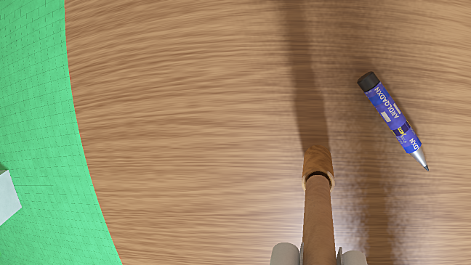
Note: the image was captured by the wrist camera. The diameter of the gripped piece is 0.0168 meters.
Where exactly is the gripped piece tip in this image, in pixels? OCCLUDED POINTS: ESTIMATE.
[317, 184]

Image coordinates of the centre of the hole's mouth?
[318, 183]

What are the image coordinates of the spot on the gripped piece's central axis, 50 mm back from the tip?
[318, 223]

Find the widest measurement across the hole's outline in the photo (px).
25 px

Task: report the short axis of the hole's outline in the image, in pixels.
22 px

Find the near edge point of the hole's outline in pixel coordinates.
[317, 172]

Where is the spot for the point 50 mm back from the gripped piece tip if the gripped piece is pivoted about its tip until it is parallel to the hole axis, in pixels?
[318, 224]

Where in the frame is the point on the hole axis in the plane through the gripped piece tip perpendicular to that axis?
[318, 184]

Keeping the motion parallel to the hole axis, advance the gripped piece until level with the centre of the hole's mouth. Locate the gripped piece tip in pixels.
[317, 183]

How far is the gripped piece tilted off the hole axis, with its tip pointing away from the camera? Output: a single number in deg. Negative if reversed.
0.3
